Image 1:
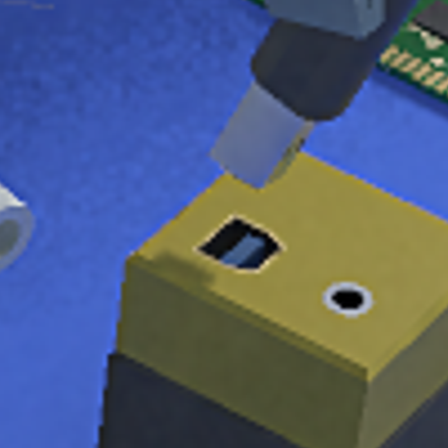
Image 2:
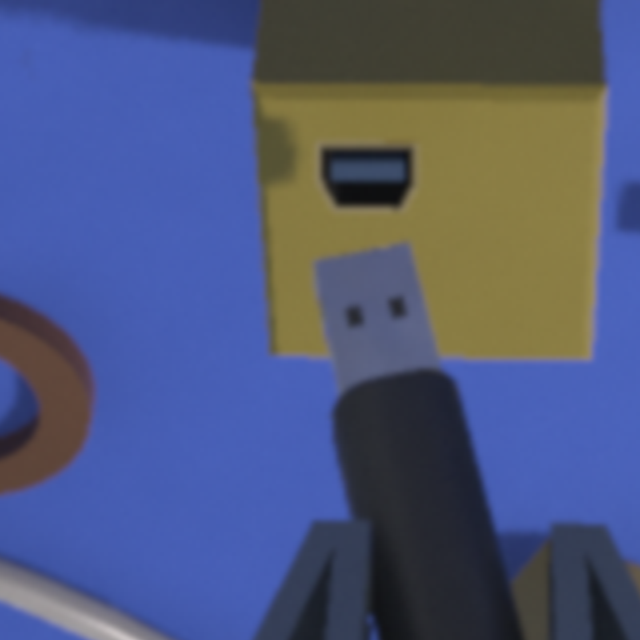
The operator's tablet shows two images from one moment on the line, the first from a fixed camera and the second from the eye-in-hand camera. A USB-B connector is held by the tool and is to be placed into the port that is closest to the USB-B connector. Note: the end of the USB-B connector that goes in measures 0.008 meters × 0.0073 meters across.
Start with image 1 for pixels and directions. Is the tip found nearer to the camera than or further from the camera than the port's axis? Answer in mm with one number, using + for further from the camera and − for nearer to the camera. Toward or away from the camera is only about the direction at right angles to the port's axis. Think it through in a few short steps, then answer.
Image 1: tip at (247, 164), port at (242, 246)
Image 2: tip at (360, 270), port at (367, 177)
Let g be the gap along the axis, d the offset away from image 1's camera, and s the offset to the right in image 1
s ≈ -0.8 mm
In image 1 it looks 9.5 mm out along the axis: 0.77 g + 0.64 d = 9.5
In image 2 it looks 7.7 mm out along the axis: 0.69 g - 0.38 d + 0.61 s = 7.7
Solving: g = 12.1 mm, d = 0.3 mm
Answer: 0.3

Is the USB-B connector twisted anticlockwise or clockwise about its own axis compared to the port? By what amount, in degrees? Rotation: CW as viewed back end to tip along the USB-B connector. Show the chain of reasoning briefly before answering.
Across its tip, its midline runs from (223, 145) to (270, 184)
Matched to the port, that would run from (223, 145) to (270, 184)
So it's rolled about 0°
Answer: 0°

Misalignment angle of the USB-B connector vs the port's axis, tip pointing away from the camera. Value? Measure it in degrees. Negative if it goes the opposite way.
-5

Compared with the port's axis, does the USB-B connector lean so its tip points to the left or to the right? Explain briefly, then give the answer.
Tip at (247, 164)
20 mm back along its center line: (330, 35)
If it were straight, that would be at (266, 26)
The difference has a component of 63.8 px to the right
At about 8.91 px/mm, that's 63.8 / 8.91 = 7.2 mm
Its back end leans asin(7.2 / 20) = 21° that way, so its tip points to the left
Answer: Left
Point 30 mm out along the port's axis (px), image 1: (271, 43)
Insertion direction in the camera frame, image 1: [0.00, 0.69, 0.72]
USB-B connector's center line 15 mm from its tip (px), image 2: (401, 439)
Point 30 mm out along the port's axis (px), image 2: (351, 452)
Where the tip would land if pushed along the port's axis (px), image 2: (366, 170)
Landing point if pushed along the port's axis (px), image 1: (235, 243)
